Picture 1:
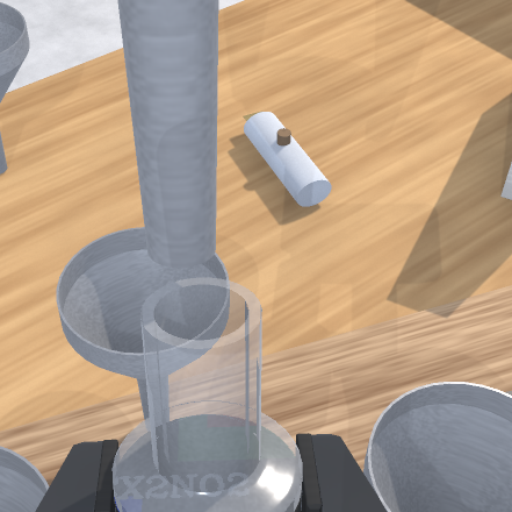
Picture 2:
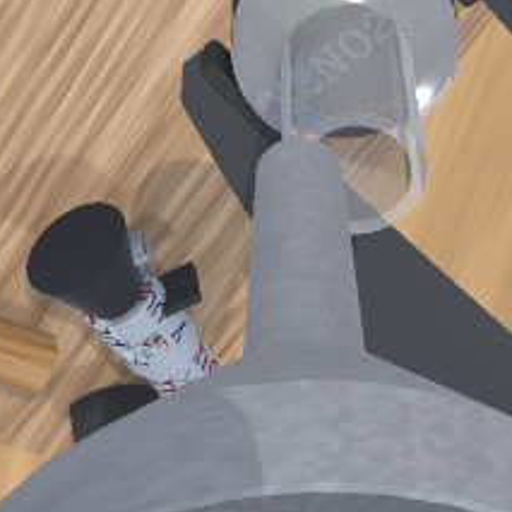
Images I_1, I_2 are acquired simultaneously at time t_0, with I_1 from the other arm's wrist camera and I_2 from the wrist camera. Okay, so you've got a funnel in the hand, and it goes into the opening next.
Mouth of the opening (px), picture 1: (201, 311)
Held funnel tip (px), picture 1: (181, 249)
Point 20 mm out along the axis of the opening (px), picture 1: (195, 176)
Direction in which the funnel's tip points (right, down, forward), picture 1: [0.02, 0.83, 0.55]
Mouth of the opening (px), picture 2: (355, 174)
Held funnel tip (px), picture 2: (299, 174)
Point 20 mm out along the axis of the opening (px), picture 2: (363, 278)
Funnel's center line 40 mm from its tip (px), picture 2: (305, 414)
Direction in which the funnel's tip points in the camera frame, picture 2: [-0.05, -0.55, 0.84]
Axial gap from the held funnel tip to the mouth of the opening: 5.5 mm
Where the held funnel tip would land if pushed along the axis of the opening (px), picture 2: (298, 147)
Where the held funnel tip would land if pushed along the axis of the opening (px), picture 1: (183, 282)
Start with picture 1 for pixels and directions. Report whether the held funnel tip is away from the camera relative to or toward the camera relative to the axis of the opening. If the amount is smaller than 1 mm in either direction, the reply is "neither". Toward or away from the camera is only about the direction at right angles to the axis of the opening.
Away
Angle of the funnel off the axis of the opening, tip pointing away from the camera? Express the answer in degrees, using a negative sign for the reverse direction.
0
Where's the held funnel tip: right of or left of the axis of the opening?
Left
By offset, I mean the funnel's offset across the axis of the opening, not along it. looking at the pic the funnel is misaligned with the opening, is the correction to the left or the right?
to the right
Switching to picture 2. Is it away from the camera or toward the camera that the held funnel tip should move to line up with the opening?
Away
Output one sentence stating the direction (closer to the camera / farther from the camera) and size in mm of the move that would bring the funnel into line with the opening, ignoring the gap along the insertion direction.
Move it 3.9 mm farther from the camera.
